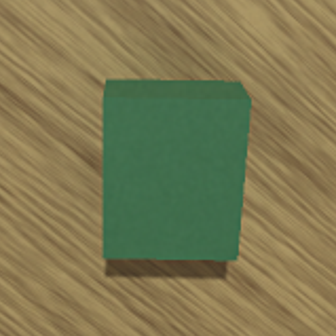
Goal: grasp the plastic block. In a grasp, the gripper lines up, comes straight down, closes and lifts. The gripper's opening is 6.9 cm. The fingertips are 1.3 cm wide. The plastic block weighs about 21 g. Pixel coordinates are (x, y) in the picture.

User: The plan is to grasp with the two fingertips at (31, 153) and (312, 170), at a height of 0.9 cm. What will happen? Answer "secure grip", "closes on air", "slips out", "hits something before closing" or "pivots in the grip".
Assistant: secure grip
